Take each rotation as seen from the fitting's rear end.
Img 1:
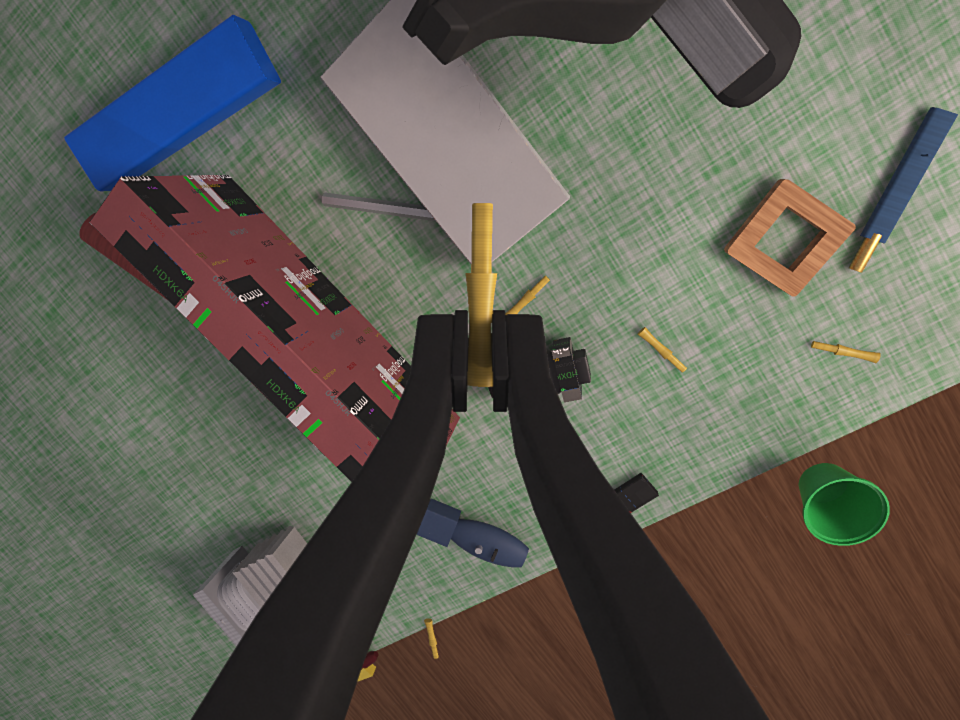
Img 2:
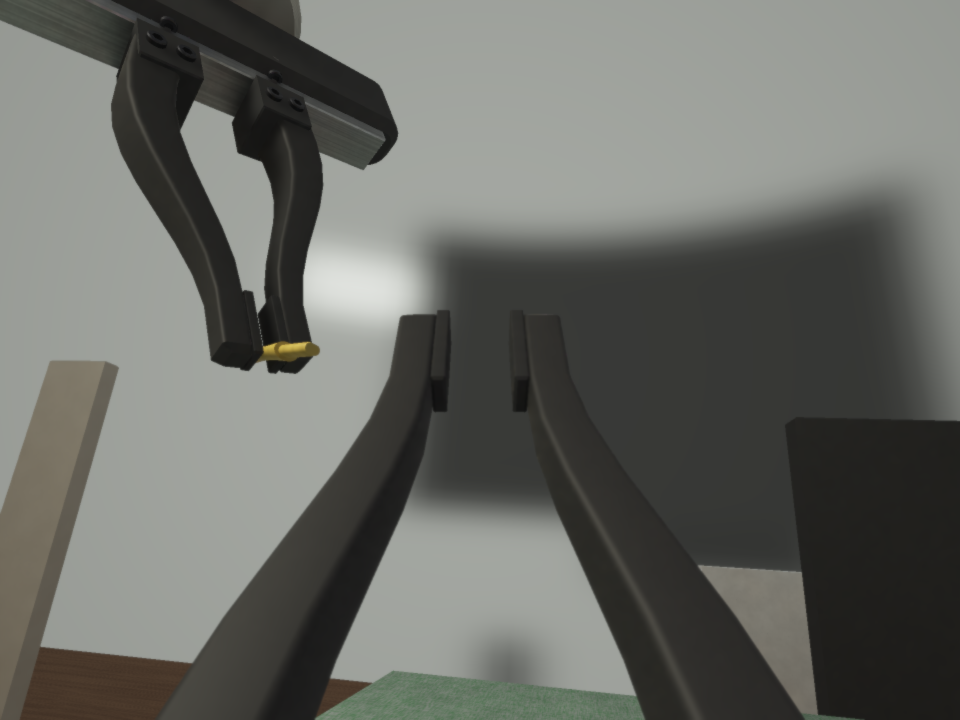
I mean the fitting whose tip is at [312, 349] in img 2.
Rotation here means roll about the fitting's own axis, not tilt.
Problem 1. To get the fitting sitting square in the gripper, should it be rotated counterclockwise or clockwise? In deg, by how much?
Clockwise, 18 deg
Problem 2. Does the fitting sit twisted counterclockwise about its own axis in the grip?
Yes
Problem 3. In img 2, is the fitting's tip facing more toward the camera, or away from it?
Toward
